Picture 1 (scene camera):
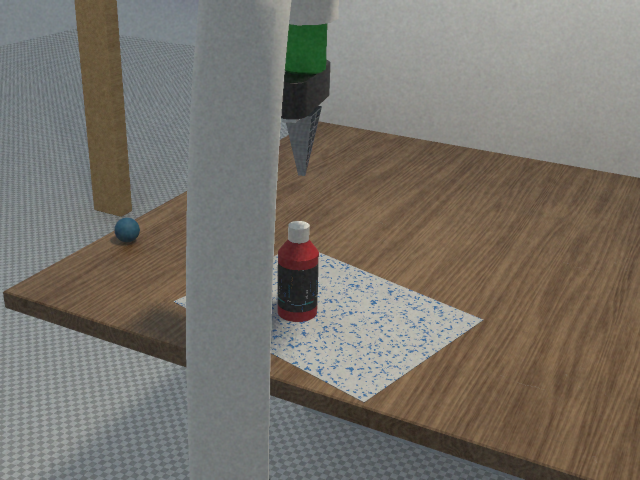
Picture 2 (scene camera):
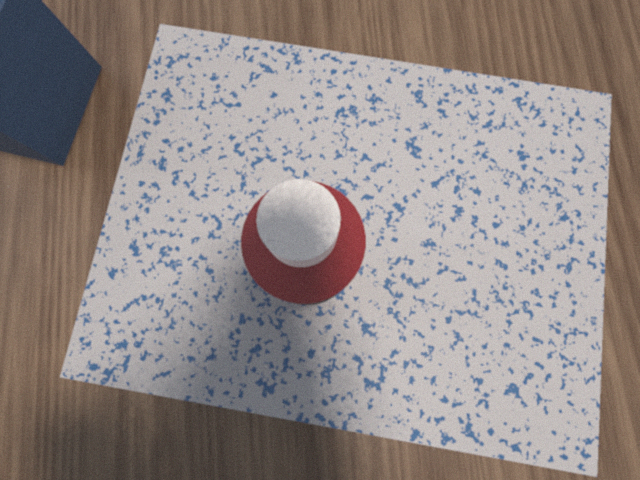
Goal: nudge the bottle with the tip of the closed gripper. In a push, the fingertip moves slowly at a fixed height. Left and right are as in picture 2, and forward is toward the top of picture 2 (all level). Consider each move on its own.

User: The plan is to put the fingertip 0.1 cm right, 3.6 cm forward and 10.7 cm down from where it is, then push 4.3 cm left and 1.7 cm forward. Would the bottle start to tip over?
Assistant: Yes.

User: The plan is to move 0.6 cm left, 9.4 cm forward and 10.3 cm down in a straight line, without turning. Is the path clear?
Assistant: Yes.

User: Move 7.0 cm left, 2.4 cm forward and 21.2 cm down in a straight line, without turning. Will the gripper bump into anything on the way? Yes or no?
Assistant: Yes
